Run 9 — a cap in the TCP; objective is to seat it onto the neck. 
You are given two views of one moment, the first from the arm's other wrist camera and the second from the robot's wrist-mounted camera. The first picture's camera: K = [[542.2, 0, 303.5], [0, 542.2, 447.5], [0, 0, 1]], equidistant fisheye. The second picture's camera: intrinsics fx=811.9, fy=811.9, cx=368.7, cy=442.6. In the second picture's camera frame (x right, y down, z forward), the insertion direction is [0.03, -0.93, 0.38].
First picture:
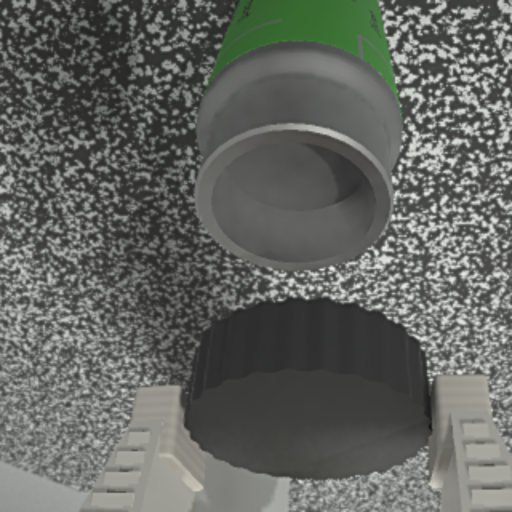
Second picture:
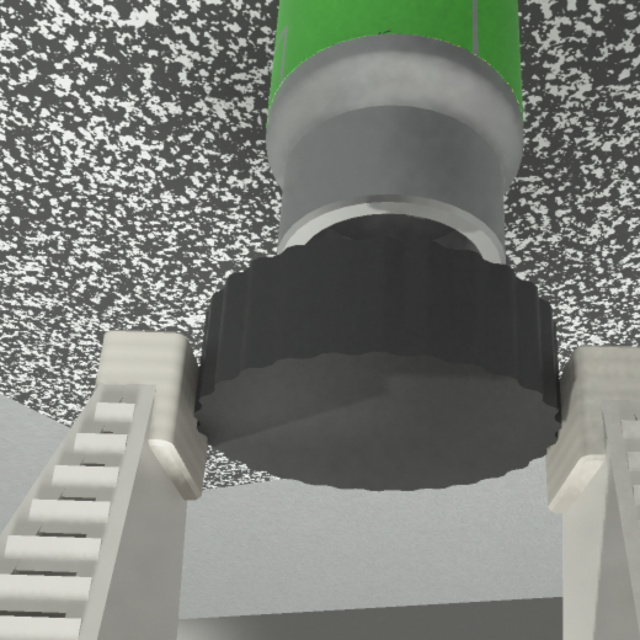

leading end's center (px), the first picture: (310, 372)
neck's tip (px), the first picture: (293, 208)
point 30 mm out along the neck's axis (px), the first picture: (283, 339)
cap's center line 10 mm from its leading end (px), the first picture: (308, 419)
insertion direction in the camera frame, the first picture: [0.04, -0.92, 0.39]
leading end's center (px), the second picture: (380, 339)
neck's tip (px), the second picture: (390, 273)
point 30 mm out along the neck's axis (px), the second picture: (385, 444)
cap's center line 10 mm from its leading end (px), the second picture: (377, 410)
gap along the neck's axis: 24 mm
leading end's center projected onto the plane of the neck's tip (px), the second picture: (385, 190)
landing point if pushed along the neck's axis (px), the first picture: (313, 277)
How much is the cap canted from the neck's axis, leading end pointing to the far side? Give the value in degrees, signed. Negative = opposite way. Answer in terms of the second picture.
-1
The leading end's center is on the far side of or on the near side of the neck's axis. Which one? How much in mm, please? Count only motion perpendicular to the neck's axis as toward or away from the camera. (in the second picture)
near side, 20 mm
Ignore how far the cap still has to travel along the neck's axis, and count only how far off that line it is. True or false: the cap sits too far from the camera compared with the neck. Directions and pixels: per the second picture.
False
